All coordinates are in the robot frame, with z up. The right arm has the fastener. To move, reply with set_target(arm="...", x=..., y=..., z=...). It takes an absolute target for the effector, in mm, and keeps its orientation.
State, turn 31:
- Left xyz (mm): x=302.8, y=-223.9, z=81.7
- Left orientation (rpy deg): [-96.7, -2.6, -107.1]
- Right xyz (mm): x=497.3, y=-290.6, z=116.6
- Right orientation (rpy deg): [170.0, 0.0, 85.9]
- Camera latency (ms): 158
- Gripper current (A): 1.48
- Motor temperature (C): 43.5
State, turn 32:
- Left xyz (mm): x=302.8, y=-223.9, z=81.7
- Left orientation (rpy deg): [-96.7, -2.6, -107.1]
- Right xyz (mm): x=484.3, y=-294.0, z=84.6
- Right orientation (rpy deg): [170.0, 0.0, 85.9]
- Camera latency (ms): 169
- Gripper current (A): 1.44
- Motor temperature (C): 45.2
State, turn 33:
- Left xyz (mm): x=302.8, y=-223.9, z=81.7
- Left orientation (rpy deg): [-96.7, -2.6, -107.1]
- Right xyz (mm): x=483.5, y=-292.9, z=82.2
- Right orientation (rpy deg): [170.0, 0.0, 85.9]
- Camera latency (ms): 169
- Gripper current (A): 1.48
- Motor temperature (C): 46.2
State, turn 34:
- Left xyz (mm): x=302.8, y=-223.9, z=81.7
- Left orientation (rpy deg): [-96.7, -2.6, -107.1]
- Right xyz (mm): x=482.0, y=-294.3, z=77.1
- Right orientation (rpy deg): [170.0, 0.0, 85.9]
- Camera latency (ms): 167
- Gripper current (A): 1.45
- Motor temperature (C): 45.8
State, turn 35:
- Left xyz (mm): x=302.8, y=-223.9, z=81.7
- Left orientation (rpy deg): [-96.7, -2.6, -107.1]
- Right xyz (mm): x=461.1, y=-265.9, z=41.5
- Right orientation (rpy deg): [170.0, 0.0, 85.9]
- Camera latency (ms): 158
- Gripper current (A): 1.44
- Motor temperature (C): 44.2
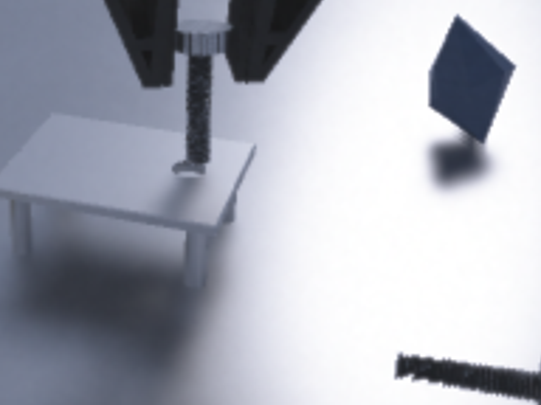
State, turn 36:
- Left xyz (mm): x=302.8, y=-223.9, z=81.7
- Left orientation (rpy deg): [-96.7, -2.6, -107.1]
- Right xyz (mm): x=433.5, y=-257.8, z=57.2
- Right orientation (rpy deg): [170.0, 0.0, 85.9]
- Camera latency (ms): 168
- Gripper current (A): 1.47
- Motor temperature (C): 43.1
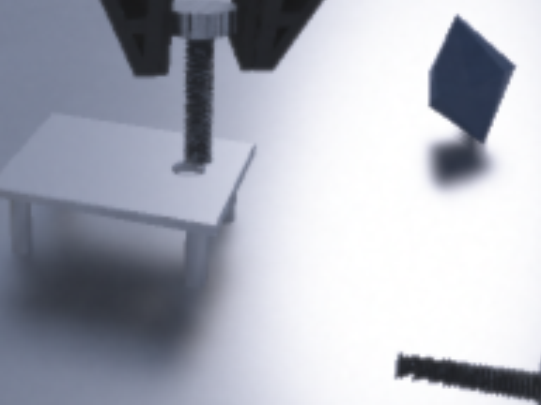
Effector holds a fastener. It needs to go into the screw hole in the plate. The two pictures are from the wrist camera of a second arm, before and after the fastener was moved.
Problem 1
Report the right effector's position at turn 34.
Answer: x=482.0, y=-294.3, z=77.1
